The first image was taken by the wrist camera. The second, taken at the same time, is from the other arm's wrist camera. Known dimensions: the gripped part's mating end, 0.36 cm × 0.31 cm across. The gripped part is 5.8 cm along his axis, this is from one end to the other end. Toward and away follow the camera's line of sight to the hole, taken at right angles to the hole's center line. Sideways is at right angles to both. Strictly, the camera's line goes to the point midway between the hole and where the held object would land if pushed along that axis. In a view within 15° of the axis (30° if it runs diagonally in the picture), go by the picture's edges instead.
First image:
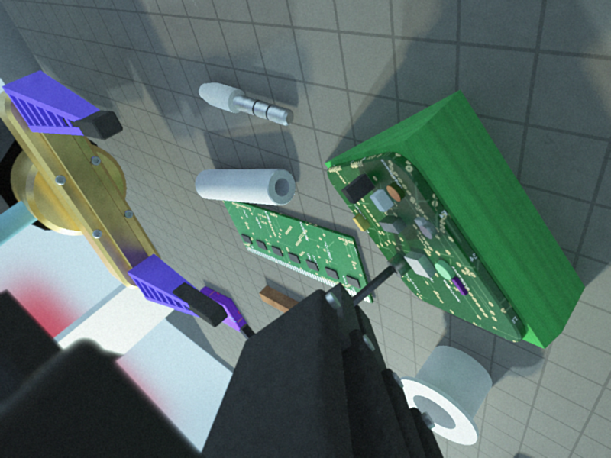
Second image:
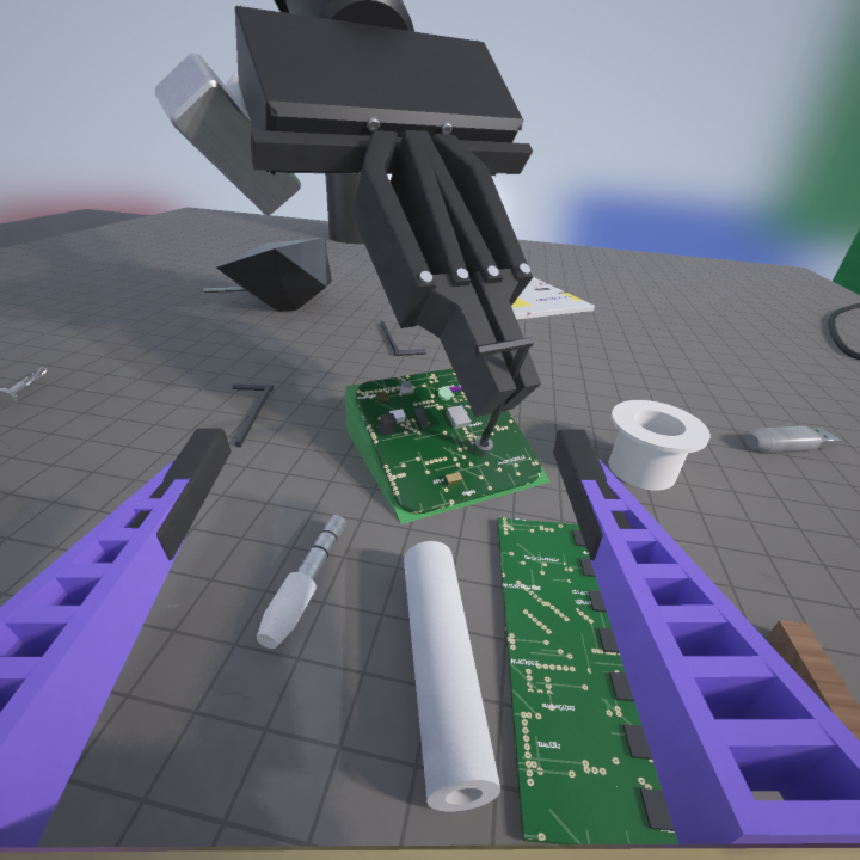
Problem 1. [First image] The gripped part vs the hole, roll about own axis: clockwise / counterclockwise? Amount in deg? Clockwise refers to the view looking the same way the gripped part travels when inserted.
Can't tell exactly from this view: somewhere between 3 degrees clockwise and 32 degrees counterclockwise. I'd look again from closer, or from another side.
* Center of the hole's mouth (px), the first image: (393, 269)
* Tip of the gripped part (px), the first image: (392, 268)
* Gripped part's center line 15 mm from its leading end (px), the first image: (362, 294)
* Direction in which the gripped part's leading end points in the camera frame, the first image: [0.77, -0.62, 0.17]
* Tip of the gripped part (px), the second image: (482, 442)
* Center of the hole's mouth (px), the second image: (484, 442)
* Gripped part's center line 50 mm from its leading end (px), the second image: (520, 355)
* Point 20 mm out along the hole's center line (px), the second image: (498, 413)
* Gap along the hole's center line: 0.2 mm
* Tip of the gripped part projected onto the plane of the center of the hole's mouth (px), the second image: (482, 443)
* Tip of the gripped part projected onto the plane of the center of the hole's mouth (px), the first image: (392, 268)
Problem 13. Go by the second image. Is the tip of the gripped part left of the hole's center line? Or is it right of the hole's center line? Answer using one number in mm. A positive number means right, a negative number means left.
-0.5
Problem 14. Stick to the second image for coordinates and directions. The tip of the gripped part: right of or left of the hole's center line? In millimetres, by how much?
Left, 0.5 mm
